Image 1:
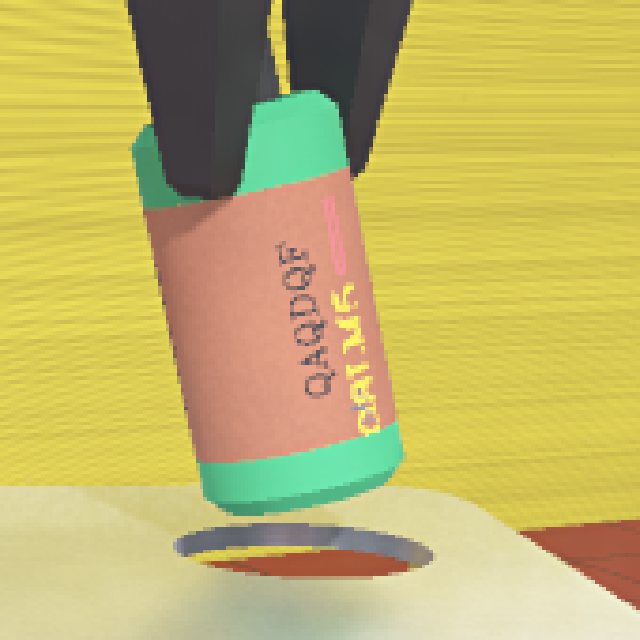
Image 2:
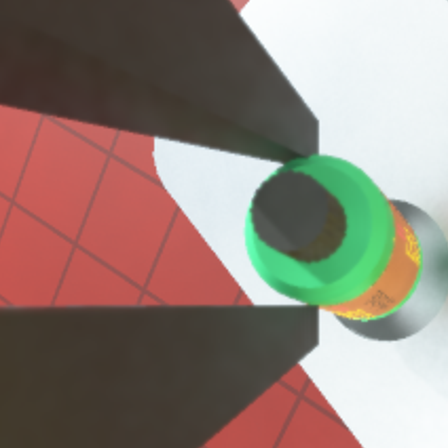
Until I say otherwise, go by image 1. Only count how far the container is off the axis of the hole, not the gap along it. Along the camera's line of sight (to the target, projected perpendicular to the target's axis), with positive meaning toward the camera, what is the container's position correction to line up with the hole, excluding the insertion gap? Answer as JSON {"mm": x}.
{"mm": -1.3}
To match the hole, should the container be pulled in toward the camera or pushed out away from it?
Pushed out
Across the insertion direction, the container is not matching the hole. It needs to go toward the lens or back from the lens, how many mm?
Back from the lens, 1.3 mm.
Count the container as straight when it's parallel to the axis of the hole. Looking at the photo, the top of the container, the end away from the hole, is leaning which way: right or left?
left
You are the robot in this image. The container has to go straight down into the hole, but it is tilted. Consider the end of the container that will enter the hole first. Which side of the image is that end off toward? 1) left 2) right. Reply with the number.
2
